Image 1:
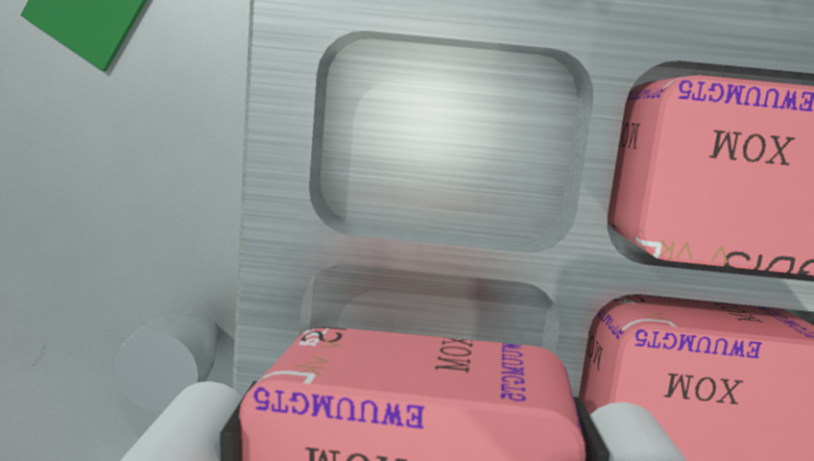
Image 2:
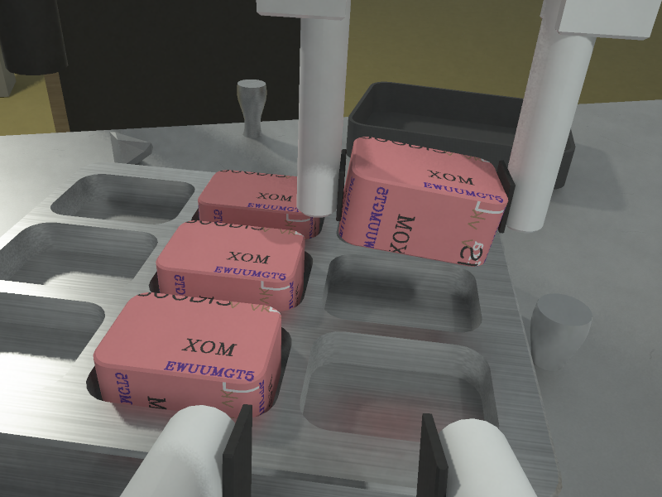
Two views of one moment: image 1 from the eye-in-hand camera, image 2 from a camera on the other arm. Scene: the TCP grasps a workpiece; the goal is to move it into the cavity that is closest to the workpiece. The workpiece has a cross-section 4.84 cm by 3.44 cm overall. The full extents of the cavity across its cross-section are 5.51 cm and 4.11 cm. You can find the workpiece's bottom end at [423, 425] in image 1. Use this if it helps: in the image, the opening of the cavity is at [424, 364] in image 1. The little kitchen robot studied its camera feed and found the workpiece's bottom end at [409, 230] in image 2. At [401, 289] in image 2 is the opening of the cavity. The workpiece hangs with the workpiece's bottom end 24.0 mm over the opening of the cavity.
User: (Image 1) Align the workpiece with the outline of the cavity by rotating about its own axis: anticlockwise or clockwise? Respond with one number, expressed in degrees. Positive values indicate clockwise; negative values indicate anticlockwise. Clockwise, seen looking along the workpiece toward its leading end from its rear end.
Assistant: +3.3
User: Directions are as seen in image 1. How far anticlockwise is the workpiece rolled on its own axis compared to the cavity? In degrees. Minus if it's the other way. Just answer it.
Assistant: +3.3
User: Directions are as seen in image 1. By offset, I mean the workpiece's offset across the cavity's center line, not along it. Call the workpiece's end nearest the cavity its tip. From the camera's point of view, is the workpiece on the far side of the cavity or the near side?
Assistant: The far side
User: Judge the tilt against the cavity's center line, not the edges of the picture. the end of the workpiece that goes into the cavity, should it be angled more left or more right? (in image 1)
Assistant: left
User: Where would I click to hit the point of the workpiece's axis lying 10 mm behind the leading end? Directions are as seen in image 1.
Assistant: [415, 456]
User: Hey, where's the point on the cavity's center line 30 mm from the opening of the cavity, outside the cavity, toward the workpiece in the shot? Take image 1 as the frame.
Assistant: [423, 436]
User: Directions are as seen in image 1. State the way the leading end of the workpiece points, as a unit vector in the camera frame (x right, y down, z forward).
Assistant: [0.16, -0.19, 0.97]
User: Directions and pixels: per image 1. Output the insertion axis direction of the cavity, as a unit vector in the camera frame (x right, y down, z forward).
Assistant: [0.03, -0.19, 0.98]
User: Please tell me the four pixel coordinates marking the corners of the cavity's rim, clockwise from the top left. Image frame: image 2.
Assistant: [332, 251], [473, 266], [484, 335], [318, 316]
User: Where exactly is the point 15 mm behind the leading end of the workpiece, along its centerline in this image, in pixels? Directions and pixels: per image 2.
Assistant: [421, 191]
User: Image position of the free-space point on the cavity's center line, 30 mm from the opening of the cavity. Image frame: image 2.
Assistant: [412, 216]
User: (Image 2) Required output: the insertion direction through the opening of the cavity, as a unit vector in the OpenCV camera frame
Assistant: [-0.05, 0.84, 0.54]
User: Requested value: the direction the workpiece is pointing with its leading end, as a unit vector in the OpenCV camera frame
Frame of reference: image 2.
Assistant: [-0.17, 0.83, 0.53]
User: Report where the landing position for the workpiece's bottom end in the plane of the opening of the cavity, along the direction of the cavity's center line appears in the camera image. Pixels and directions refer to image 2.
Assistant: [401, 287]
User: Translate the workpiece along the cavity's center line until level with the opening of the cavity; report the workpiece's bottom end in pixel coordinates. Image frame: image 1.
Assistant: [424, 370]
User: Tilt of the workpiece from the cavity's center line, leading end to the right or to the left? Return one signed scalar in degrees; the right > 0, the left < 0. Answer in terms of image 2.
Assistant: -7.0
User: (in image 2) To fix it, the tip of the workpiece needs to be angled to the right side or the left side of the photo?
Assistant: It needs to be angled to the right side.
